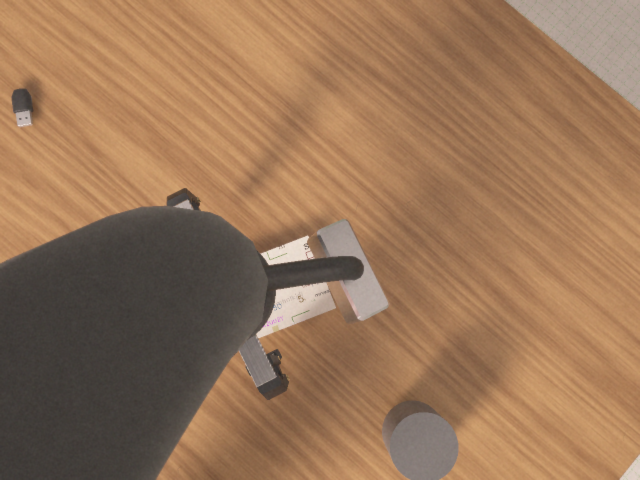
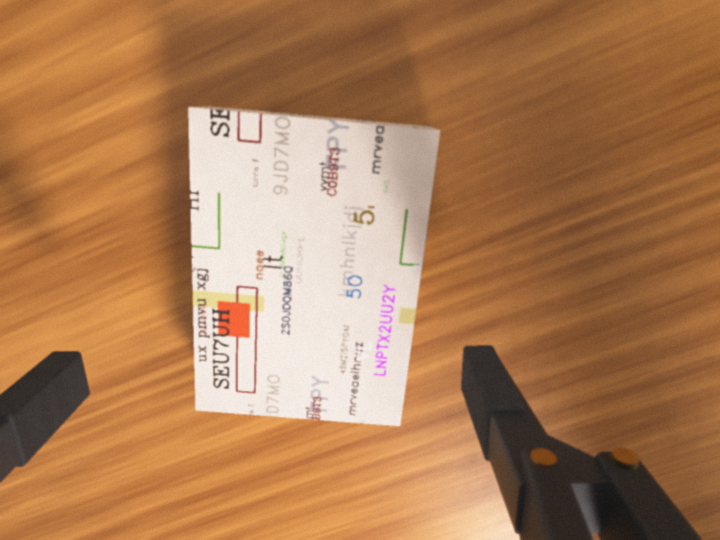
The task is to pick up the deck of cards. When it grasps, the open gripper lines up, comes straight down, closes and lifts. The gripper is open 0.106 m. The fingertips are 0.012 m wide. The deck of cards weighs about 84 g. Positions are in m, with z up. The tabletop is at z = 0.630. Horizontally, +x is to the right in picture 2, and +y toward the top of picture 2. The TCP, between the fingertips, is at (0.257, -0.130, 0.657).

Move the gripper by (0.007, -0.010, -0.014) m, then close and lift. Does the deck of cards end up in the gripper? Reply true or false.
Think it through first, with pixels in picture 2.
Open fingertips: (137, 379) and (474, 374)
Their height above the table: 0.014 m
Way in: clear.
The fingers overlap it by 0.004 m from their tips.
Width at the pads: 0.065 m
Once gripped, the pads press on it about 5° from head-on.
Weight: about 84 g
Center of mass: (309, 273), 0.033 m horizontally from the middle of where it's gripped
The pads can hold that.
Answer: true

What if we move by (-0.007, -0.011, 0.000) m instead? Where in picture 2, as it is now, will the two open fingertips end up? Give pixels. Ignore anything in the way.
(69, 407) and (434, 402)
